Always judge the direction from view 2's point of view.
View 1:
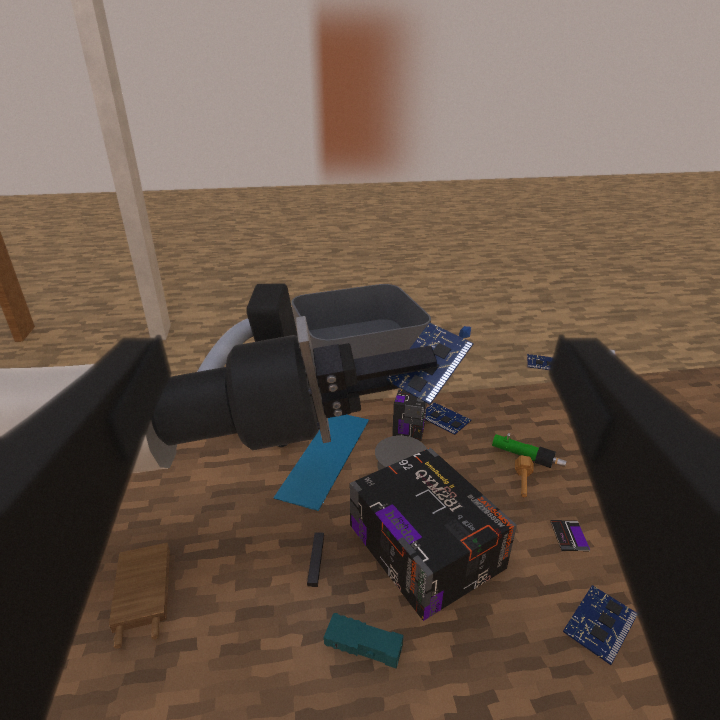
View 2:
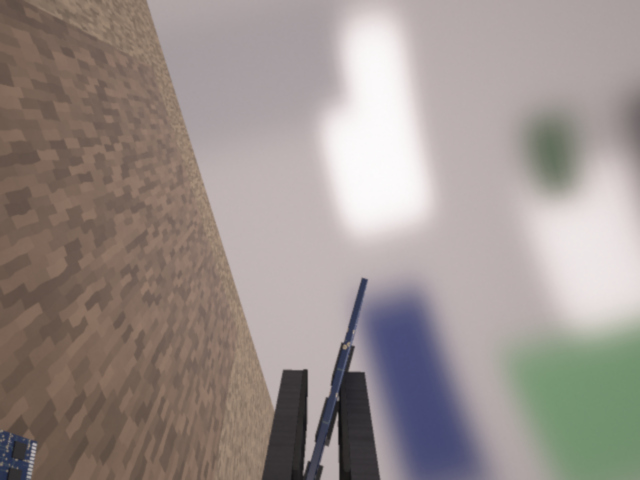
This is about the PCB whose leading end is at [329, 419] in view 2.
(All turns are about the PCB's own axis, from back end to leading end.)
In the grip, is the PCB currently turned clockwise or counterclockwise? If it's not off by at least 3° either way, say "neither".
Clockwise

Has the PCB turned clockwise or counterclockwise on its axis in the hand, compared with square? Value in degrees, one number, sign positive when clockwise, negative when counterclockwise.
15
